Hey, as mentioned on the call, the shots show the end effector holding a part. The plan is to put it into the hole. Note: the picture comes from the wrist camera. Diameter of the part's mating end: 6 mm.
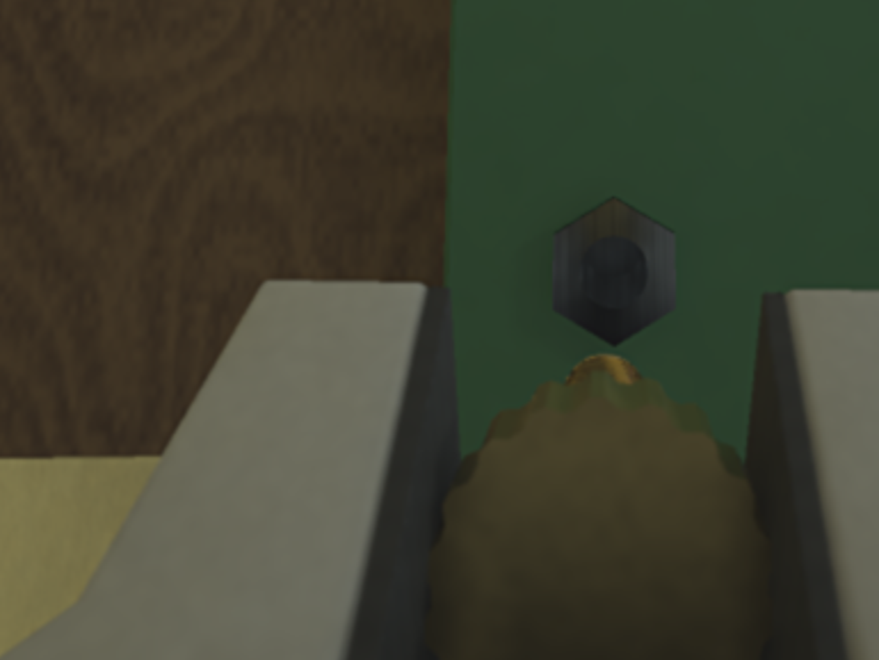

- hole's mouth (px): [614, 271]
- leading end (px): [604, 401]
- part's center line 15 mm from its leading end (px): [602, 480]
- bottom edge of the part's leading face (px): [604, 449]
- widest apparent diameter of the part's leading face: 95 px
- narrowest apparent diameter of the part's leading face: 88 px
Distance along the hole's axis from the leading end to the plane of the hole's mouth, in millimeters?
Can't tell exactly when looking along the axis: about 38 to 51 mm. A side view would help.
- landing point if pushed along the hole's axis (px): [605, 272]
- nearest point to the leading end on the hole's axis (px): [618, 400]
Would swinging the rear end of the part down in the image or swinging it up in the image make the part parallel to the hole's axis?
down
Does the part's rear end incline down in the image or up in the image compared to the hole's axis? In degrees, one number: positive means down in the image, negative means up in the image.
-2
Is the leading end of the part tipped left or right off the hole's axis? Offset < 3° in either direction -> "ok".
ok
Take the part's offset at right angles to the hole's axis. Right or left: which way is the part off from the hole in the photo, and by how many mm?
Left, 0.9 mm
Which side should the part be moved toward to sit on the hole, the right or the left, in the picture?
right
